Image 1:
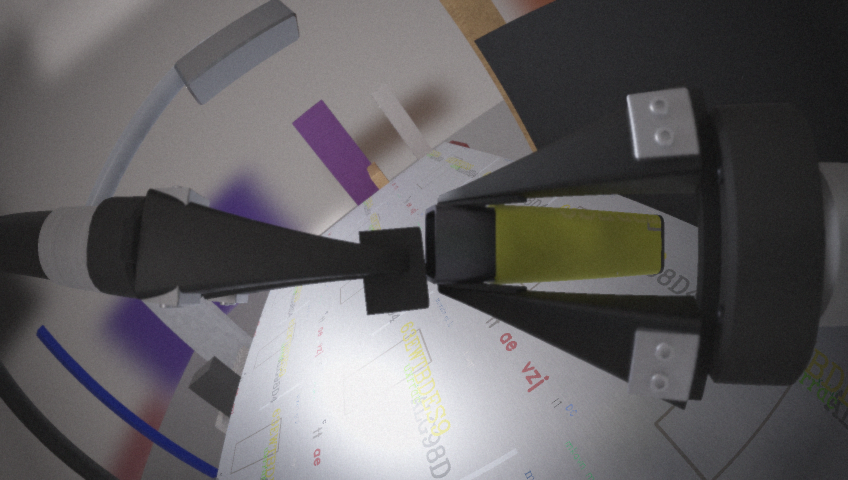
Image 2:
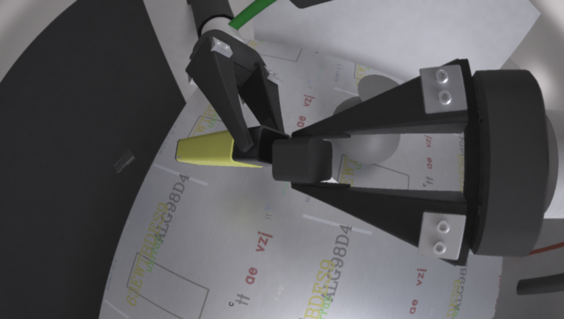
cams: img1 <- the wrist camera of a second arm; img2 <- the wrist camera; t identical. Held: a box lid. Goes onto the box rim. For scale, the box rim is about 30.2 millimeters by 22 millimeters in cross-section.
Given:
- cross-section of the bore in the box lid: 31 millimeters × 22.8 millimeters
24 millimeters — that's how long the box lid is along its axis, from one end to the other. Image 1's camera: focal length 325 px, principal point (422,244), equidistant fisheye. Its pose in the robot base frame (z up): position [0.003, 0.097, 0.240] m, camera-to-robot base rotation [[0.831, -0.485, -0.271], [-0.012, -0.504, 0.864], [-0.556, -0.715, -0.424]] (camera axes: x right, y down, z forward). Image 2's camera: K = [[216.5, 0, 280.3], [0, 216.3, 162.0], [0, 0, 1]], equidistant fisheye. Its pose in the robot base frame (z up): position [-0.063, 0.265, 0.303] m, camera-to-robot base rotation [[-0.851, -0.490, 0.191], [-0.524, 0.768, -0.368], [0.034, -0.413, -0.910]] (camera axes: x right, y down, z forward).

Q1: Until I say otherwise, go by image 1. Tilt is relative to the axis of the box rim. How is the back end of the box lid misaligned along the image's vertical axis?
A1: Tilted down

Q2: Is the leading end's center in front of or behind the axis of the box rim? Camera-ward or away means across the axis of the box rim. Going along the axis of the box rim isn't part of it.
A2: behind

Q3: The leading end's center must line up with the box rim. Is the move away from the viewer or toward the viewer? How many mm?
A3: 7.2 mm toward

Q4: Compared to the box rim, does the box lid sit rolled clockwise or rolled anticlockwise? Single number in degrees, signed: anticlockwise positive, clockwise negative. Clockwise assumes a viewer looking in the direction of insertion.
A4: 8.5

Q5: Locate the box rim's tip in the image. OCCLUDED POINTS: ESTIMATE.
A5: (430,244)

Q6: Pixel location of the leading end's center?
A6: (420,268)

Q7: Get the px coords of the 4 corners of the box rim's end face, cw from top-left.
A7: (425,209), (436,203), (436,285), (425,279)

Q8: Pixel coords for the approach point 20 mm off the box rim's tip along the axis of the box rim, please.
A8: (380,244)

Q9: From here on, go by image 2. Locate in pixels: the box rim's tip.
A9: (275,147)

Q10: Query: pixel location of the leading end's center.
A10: (287,160)

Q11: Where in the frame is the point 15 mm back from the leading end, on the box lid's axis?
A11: (308,160)

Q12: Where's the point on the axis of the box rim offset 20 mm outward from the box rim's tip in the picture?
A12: (301,146)

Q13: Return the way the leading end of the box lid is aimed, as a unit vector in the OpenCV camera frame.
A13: [-0.81, -0.01, 0.59]

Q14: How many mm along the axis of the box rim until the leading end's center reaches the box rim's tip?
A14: 2.9 mm

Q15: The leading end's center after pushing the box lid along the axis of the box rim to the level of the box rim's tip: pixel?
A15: (284,160)

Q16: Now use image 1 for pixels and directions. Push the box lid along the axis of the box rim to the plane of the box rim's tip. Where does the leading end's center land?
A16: (426,268)

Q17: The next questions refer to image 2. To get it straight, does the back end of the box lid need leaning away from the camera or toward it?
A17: Toward the camera

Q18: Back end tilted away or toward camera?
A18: away
